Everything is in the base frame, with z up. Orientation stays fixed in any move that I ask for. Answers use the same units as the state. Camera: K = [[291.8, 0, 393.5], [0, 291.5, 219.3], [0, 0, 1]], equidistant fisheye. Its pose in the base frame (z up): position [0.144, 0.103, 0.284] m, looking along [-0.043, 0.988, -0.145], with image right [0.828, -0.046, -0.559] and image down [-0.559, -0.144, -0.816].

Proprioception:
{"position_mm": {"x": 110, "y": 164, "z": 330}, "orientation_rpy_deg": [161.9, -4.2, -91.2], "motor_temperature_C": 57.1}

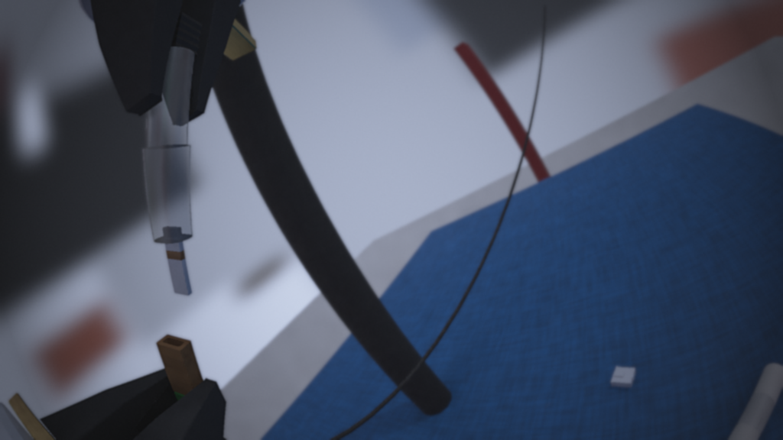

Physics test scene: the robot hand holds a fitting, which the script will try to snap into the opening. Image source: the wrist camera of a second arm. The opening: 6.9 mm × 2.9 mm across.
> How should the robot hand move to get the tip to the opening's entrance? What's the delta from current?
{"x": -7, "y": -9, "z": -9}
